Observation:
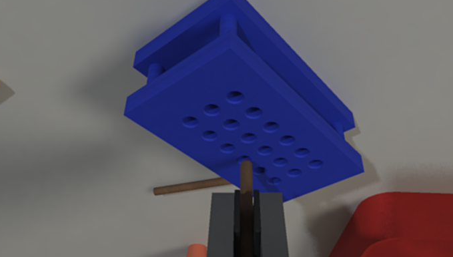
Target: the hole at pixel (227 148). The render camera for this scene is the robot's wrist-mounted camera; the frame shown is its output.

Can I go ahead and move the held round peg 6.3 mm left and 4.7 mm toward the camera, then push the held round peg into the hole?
No. Tilt the held round peg's tail end 6 degrees away from the camera, pivoting on its tip. Then make that move, and guide it straight in.

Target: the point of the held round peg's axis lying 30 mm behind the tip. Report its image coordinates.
[246, 239]

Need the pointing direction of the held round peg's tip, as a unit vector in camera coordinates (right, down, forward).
[0.00, -0.73, 0.68]

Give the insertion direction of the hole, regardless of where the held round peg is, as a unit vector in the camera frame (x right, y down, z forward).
[-0.01, -0.80, 0.60]

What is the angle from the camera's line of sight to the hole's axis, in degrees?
54 degrees

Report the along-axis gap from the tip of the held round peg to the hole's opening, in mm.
1.9 mm

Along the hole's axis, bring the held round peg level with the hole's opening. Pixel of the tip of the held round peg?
[246, 156]
